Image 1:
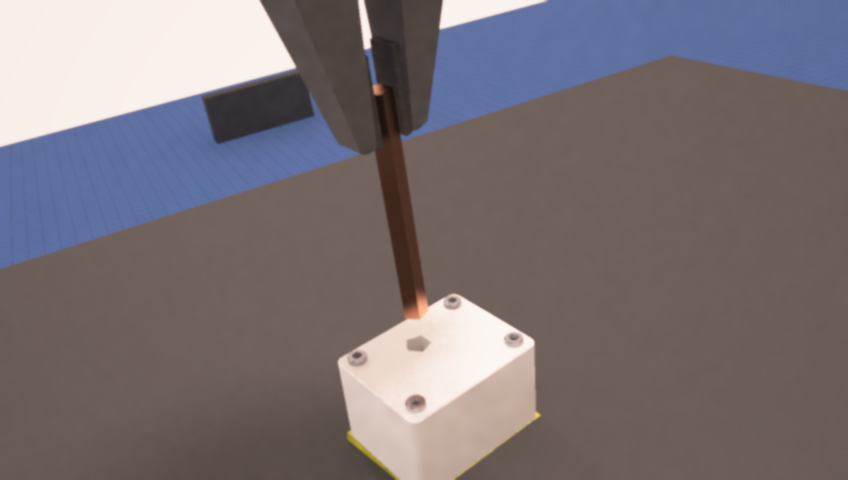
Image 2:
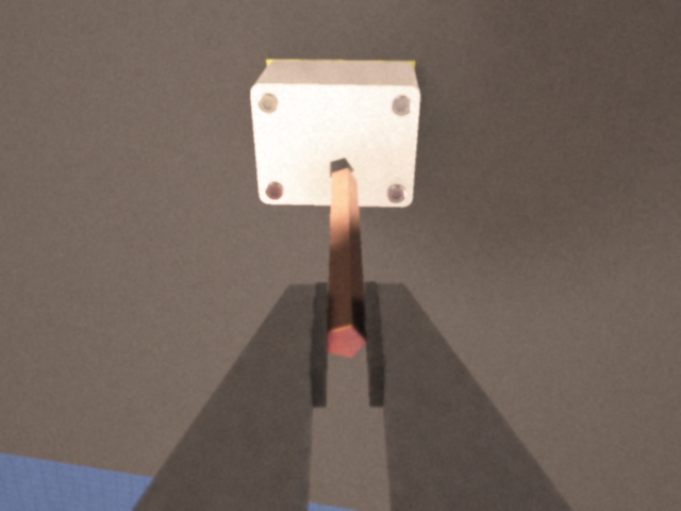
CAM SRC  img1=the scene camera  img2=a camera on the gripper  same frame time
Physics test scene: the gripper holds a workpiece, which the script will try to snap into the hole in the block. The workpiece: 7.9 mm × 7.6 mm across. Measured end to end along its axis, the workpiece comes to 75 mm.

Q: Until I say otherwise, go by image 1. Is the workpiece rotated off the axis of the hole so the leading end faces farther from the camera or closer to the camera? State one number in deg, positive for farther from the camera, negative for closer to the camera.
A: 2
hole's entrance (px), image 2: (340, 169)
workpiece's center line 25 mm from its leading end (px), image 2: (343, 218)
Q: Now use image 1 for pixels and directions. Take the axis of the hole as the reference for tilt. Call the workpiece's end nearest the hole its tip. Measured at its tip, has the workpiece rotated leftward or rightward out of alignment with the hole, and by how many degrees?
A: Rightward, 2°
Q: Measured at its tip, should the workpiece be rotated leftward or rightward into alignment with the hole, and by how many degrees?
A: Leftward, 2°
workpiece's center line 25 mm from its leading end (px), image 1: (404, 247)
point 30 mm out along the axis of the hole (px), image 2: (334, 211)
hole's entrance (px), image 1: (417, 343)
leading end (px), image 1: (415, 312)
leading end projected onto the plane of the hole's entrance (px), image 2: (345, 161)
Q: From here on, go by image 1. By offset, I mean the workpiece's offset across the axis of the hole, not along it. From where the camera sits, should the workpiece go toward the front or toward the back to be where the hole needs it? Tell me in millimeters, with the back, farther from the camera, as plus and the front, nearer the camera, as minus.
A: +3 mm
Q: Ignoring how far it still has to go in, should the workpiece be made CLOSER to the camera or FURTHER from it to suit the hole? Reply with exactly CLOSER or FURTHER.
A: FURTHER
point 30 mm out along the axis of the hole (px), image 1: (408, 267)
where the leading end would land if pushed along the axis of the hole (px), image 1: (419, 350)
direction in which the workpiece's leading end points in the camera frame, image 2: [0.00, -0.52, 0.85]
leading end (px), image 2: (343, 180)
